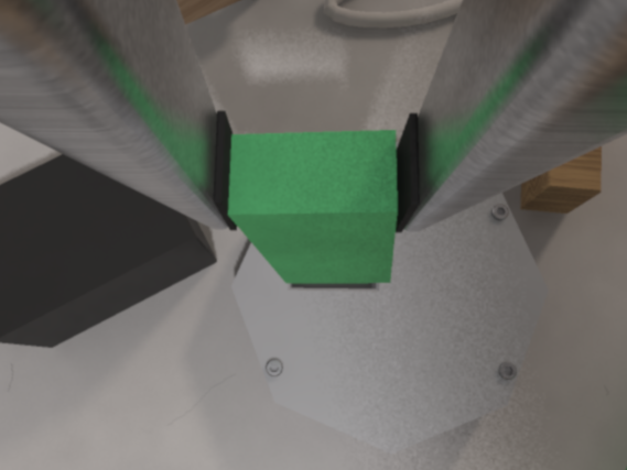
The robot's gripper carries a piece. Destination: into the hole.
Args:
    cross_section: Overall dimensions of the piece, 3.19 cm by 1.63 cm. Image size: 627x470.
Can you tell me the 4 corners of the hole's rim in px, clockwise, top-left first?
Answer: (290, 243), (376, 244), (376, 288), (290, 287)
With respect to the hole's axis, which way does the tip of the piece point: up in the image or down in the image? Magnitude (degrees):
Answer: down, 1.8°
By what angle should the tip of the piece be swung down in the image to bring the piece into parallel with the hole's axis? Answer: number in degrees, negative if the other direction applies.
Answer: -1.8
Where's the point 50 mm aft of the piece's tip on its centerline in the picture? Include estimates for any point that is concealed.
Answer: (323, 211)
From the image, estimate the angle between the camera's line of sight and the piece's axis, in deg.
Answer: 12.8°
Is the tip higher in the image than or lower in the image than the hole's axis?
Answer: lower
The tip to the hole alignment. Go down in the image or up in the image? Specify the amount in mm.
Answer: up, 5 mm
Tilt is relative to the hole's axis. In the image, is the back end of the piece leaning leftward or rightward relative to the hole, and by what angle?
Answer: Leftward, 5.8°
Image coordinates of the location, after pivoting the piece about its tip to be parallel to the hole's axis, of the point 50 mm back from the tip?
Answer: (346, 217)
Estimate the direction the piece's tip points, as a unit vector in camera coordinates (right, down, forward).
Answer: [0.10, 0.23, 0.97]
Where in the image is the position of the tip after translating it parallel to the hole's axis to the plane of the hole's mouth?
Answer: (333, 278)
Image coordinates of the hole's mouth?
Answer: (333, 265)
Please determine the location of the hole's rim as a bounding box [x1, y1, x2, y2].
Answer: [290, 243, 376, 288]
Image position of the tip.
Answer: (337, 257)
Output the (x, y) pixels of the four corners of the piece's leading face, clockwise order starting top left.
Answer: (287, 232), (389, 230), (390, 283), (286, 283)
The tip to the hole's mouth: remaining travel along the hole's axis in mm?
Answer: Can't tell exactly when looking along the axis: roughly 42 to 67 mm. A side view would help.
